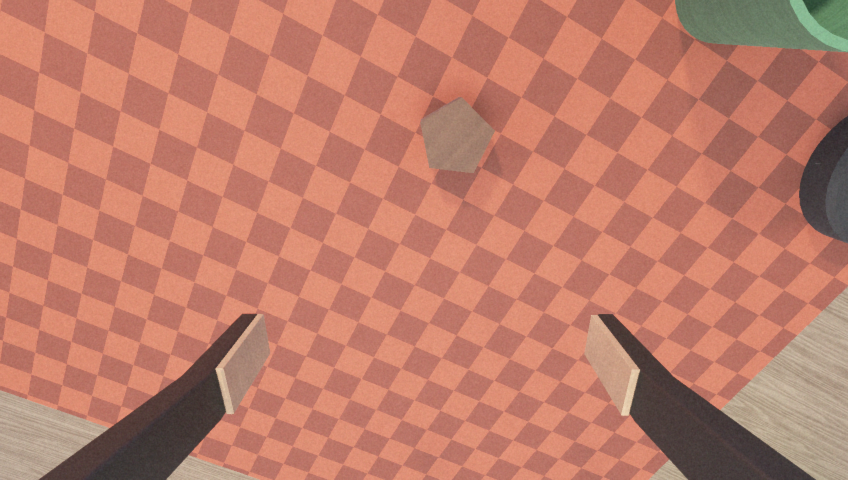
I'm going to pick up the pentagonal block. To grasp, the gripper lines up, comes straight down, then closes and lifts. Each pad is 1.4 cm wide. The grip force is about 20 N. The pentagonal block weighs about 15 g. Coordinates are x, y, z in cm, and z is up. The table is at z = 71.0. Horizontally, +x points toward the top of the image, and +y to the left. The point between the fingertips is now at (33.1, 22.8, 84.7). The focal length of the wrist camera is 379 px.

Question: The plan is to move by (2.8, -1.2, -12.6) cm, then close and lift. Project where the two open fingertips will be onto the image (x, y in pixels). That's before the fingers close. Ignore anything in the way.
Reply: (365, 167) and (530, 167)

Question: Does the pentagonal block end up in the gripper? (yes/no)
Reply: yes

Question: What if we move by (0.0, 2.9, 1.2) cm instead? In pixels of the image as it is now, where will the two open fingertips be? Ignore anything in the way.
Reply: (148, 358) and (500, 359)

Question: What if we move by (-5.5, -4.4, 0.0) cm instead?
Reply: (413, 462) and (688, 463)

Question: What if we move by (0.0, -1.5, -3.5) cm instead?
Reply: (341, 281) and (590, 281)

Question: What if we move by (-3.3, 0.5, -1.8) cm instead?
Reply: (284, 378) and (541, 379)

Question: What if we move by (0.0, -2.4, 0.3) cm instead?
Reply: (342, 339) and (670, 340)

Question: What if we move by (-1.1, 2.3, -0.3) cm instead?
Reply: (205, 357) and (507, 358)

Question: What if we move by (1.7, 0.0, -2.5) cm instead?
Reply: (288, 251) and (566, 251)

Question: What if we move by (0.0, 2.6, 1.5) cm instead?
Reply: (151, 364) and (511, 365)
